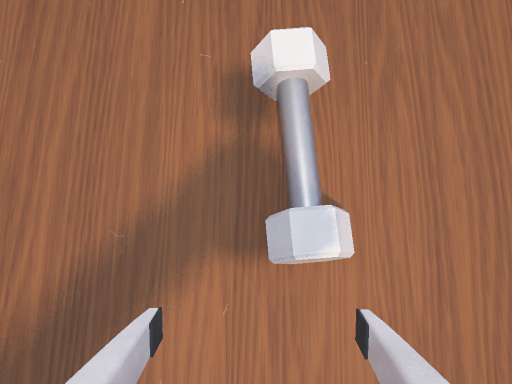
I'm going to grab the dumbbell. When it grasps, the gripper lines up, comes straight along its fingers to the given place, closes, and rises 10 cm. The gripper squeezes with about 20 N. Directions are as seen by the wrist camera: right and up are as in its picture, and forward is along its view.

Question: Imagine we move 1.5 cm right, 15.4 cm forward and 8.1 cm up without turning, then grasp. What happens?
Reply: It's held firmly, and lifts cleanly.

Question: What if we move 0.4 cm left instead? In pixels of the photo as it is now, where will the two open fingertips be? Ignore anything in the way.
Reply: (151, 322) and (344, 324)

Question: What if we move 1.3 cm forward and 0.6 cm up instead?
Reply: (170, 297) and (347, 298)

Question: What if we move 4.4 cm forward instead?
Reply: (183, 292) and (332, 293)
